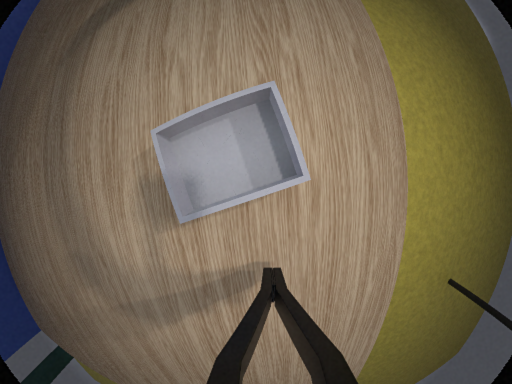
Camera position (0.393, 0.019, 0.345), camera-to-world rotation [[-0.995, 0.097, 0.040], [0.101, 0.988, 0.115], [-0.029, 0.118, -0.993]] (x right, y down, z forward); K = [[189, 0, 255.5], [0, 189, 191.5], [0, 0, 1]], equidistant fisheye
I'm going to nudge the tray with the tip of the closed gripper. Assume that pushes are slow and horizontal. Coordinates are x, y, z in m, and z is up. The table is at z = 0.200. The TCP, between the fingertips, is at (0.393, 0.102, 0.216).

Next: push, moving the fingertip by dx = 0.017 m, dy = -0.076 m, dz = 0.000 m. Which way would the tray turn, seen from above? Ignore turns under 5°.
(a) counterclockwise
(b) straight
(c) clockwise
b

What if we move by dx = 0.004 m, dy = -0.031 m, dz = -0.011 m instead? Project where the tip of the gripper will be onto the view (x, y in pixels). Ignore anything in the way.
(263, 236)

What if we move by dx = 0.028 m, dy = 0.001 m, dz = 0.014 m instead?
(234, 289)
